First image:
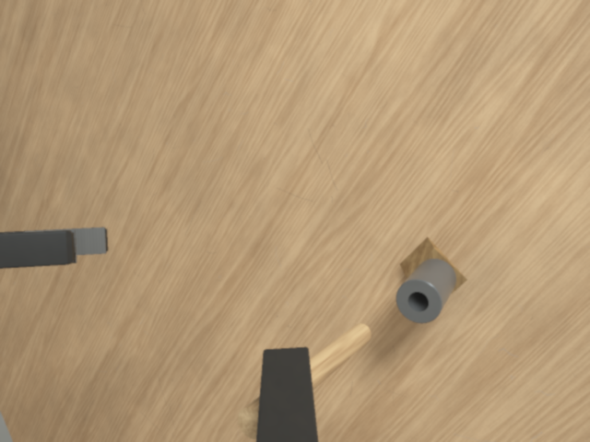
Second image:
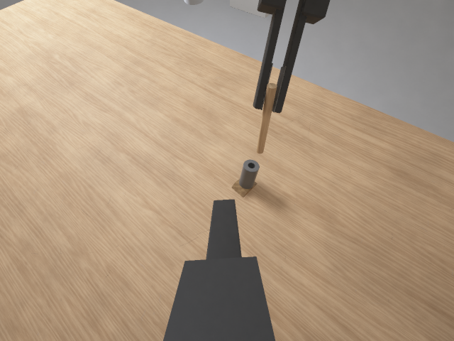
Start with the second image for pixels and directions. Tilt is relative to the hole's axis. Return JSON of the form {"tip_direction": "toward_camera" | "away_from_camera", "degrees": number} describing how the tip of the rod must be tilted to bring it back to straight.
{"tip_direction": "toward_camera", "degrees": 2}
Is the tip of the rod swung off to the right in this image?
Yes.
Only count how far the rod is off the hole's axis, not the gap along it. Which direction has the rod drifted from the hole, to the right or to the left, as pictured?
It has drifted to the right.
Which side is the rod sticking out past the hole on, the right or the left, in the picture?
right
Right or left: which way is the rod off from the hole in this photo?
It's off to the right.
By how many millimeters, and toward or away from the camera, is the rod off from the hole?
10.9 mm toward the camera.
